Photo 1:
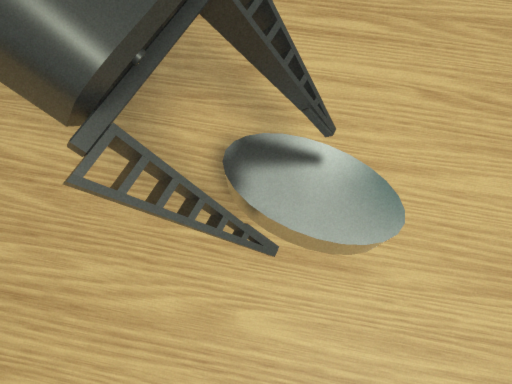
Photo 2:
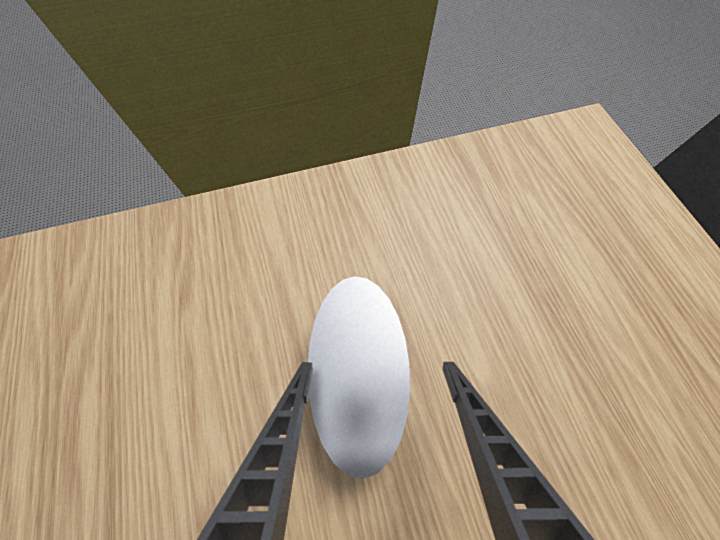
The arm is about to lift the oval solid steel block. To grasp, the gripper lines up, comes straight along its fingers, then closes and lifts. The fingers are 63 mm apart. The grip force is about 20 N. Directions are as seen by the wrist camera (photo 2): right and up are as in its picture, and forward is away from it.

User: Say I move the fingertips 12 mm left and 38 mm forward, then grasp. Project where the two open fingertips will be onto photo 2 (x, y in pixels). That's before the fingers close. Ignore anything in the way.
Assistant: (302, 347) and (407, 346)

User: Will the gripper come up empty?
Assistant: No.

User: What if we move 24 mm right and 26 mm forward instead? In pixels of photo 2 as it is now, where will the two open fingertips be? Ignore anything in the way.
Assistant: (362, 351) and (473, 351)

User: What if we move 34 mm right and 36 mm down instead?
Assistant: (382, 440) and (511, 439)
